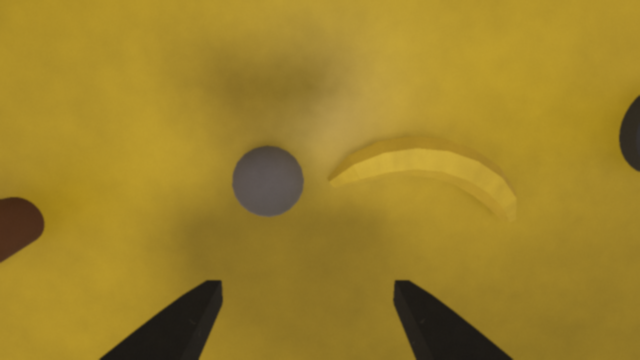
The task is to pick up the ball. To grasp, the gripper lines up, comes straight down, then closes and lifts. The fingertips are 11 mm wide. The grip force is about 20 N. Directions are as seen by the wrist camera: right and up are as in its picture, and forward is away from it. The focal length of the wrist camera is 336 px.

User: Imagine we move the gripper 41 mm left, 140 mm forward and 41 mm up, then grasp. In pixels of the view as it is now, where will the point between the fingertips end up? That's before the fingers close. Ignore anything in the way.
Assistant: (265, 184)

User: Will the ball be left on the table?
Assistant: No
